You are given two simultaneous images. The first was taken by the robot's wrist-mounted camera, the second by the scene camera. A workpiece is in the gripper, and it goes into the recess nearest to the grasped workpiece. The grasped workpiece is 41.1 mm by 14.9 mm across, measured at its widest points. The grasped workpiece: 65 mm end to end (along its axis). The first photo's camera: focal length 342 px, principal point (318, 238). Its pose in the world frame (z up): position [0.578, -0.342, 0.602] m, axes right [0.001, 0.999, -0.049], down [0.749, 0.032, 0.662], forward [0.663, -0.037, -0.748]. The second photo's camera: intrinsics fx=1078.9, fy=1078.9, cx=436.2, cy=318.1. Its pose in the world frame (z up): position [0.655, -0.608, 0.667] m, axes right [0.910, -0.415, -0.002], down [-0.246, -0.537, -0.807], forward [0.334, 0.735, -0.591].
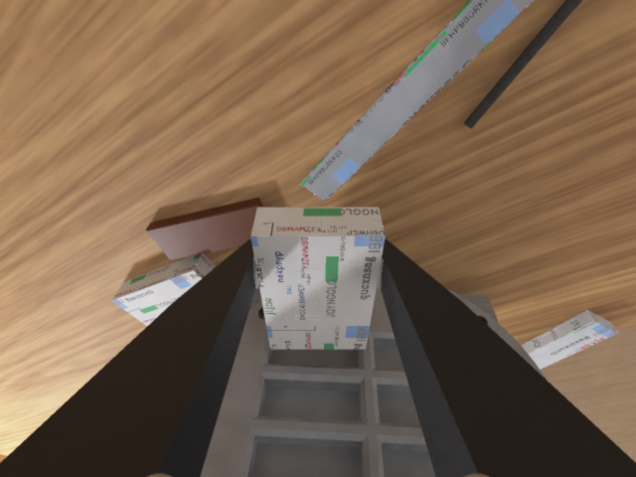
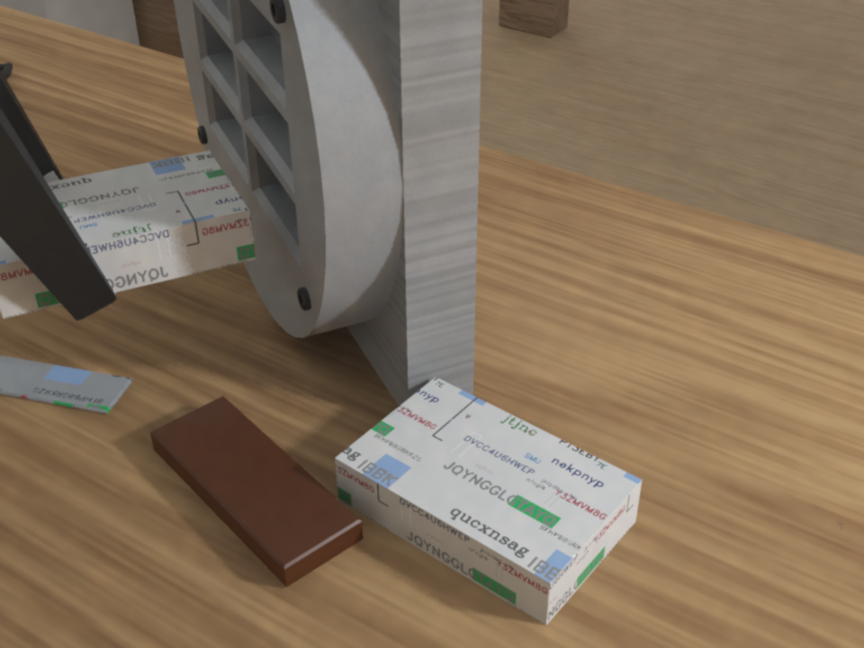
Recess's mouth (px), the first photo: (314, 347)
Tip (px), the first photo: (318, 334)
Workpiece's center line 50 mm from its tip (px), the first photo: (317, 254)
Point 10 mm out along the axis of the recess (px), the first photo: (313, 335)
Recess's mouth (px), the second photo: (272, 197)
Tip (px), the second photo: (231, 202)
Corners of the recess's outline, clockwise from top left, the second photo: (247, 141), (293, 207), (298, 258), (253, 188)
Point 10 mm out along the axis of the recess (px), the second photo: (237, 205)
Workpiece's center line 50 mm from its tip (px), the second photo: (46, 242)
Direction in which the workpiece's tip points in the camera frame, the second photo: [0.91, -0.25, 0.33]
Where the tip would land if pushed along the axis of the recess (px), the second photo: (270, 194)
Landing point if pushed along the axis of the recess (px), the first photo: (318, 347)

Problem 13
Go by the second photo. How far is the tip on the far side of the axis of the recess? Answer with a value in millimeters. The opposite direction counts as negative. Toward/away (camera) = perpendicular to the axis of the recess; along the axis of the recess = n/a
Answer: 2

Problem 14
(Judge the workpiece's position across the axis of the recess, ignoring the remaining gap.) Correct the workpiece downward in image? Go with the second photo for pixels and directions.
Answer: Yes

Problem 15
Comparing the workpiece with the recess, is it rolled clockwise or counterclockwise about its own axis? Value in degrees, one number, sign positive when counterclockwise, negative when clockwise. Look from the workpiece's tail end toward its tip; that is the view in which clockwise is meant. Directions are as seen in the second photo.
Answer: 3
